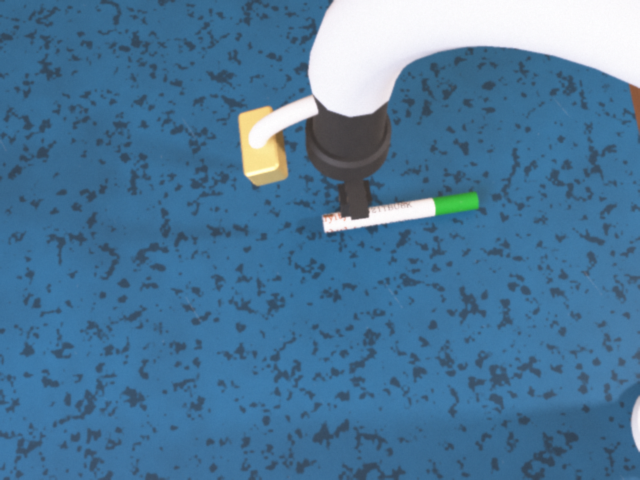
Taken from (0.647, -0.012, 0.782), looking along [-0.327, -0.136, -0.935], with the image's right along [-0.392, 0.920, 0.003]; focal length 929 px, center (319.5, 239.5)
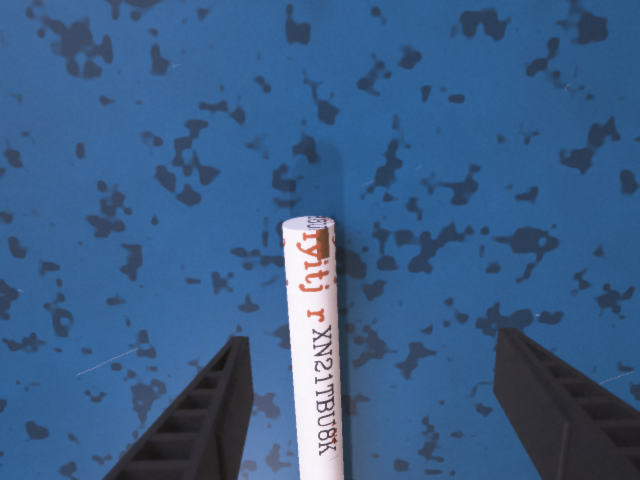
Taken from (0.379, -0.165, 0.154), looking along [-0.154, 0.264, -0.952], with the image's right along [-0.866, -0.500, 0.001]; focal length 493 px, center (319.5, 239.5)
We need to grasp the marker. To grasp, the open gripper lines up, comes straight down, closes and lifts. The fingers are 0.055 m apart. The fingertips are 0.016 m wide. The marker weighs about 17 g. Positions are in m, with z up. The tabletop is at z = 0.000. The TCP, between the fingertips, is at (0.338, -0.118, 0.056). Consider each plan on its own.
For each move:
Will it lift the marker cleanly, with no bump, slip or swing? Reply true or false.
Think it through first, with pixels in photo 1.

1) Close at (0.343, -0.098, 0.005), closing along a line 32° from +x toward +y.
Open fingertips: (357, 191) and (367, 247)
Their height above the table: 0.005 m
Way in: clear.
The fingers overlap it by 0.011 m from their tips.
Width at the pads: 0.015 m
Once gripped, the pads press on it head-on.
Weight: about 17 g
Center of mass: (400, 211), 0.035 m horizontally from the middle of where it's gripped
The pads can hold that.
Answer: true

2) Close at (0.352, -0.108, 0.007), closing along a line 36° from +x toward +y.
Open fingertips: (340, 195) and (355, 250)
Their height above the table: 0.007 m
Way in: clear.
The fingers overlap it by 0.009 m from their tips.
Width at the pads: 0.015 m
Once gripped, the pads press on it head-on.
Weight: about 17 g
Center of mass: (400, 211), 0.049 m horizontally from the middle of where it's gripped
The pads can hold that.
Answer: true

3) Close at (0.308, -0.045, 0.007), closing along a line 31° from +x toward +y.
Open fingertips: (425, 179) and (436, 235)
Their height above the table: 0.007 m
Way in: clear.
The fingers overlap it by 0.009 m from their tips.
Width at the pads: 0.015 m
Once gripped, the pads press on it head-on.
Weight: about 17 g
Center of mass: (400, 211), 0.028 m horizontally from the middle of where it's gripped
The pads can hold that.
Answer: true

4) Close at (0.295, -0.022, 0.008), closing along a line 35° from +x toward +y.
Open fingertips: (451, 176) and (467, 231)
Their height above the table: 0.008 m
Way in: clear.
The fingers overlap it by 0.008 m from their tips.
Width at the pads: 0.016 m
Once gripped, the pads press on it about 5° from head-on.
Weight: about 17 g
Center of mass: (400, 211), 0.055 m horizontally from the middle of where it's gripped
The pads can hold that.
Answer: true

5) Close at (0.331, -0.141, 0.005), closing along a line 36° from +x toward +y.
Open fingertips: (315, 164) and (329, 218)
Their height above the table: 0.005 m
Way in: a finger hits the marker at (323, 218).
Answer: false

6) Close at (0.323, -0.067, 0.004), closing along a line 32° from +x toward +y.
Open fingertips: (396, 185) and (407, 241)
Their height above the table: 0.004 m
Way in: clear.
The fingers overlap it by 0.012 m from their tips.
Width at the pads: 0.015 m
Once gripped, the pads press on it head-on.
Weight: about 17 g
Center of mass: (400, 211), 0.002 m horizontally from the middle of where it's gripped
The pads can hold that.
Answer: true

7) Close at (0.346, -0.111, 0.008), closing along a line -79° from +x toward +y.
Open fingertips: (317, 210) and (376, 221)
Their height above the table: 0.008 m
Way in: a finger hits the marker at (380, 211).
Answer: false

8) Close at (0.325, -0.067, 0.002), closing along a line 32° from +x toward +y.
Open fingertips: (395, 188) and (406, 244)
Their height above the table: 0.002 m
Way in: clear.
The fingers overlap it by 0.014 m from their tips.
Width at the pads: 0.015 m
Once gripped, the pads press on it head-on.
Weight: about 17 g
Center of mass: (400, 211), 0.000 m horizontally from the middle of where it's gripped
The pads can hold that.
Answer: true
